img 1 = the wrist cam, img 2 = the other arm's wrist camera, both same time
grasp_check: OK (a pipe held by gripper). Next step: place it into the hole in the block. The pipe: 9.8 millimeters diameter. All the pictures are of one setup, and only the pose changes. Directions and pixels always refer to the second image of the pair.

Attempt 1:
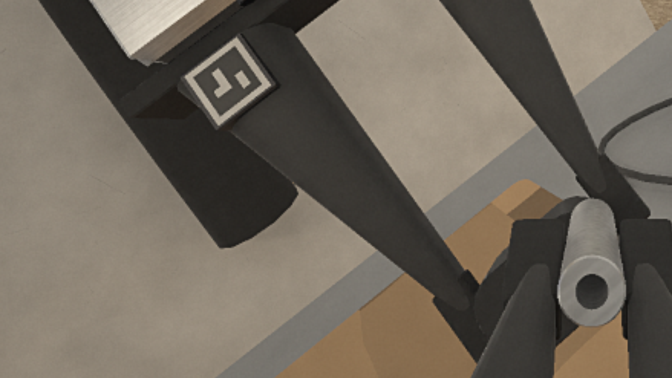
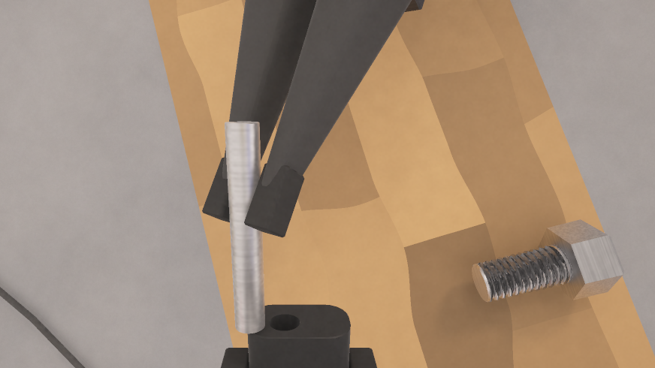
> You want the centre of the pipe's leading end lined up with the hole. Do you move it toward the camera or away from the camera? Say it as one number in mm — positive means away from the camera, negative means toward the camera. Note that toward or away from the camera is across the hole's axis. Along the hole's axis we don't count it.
+2.2

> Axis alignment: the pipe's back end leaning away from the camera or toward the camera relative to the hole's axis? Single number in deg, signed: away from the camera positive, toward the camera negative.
0.0

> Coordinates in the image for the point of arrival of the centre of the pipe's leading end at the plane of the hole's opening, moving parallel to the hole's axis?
(250, 327)

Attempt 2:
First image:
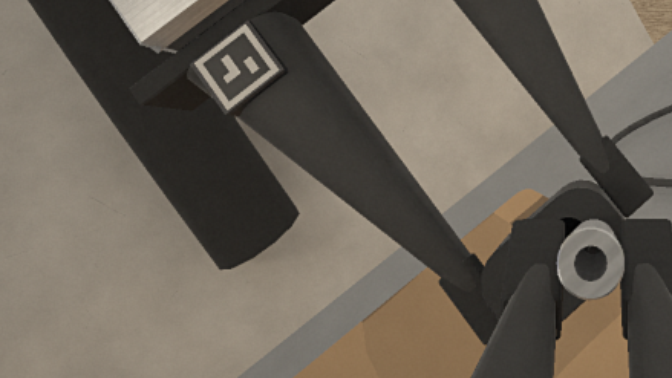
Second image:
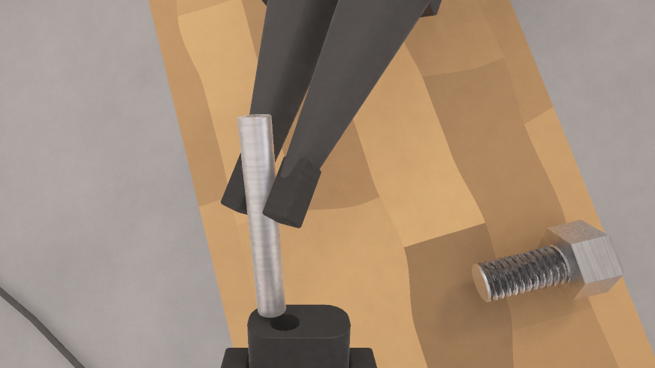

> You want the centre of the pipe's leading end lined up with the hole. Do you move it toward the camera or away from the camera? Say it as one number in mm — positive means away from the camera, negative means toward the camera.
-4.0

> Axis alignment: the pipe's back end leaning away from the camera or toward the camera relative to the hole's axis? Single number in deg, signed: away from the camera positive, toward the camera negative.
-4.0

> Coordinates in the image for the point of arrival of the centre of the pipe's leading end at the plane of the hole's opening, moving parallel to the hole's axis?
(272, 316)

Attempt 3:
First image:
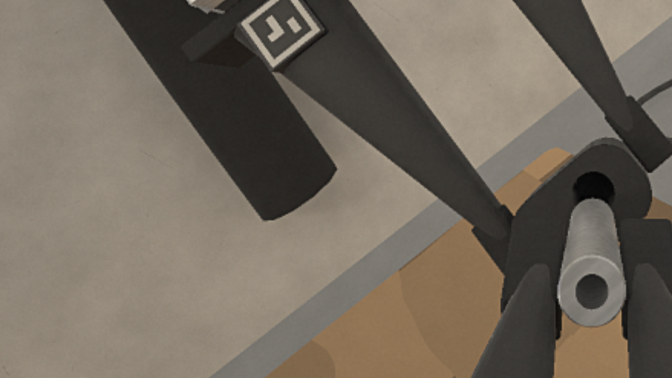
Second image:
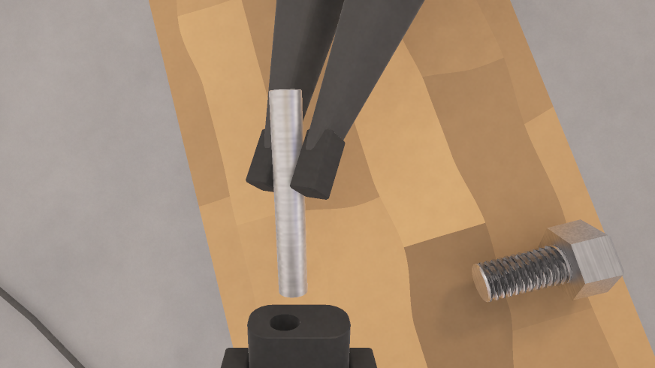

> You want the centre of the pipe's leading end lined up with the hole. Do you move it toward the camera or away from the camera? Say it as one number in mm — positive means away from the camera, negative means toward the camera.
-3.7

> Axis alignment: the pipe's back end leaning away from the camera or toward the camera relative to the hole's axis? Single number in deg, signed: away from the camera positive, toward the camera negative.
+1.1

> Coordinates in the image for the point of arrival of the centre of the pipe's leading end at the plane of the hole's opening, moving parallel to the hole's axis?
(293, 316)

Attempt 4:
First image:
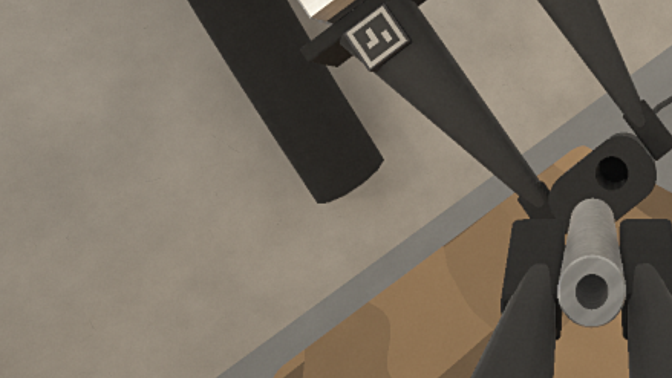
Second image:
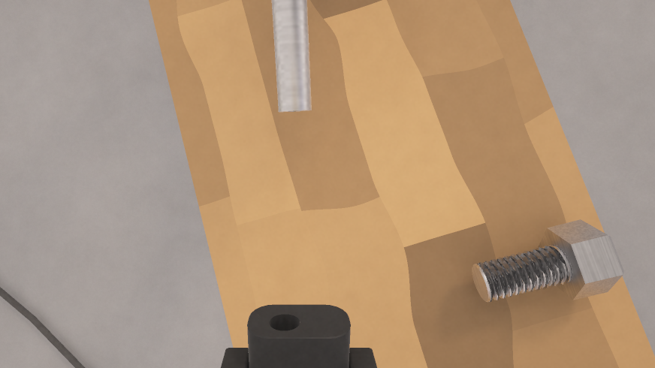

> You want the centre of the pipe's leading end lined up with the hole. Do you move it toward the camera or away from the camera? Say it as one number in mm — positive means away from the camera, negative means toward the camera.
-2.6

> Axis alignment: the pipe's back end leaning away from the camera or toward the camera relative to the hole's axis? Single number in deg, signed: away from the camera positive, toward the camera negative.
+2.7

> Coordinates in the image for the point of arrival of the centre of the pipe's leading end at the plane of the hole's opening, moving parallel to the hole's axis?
(295, 317)
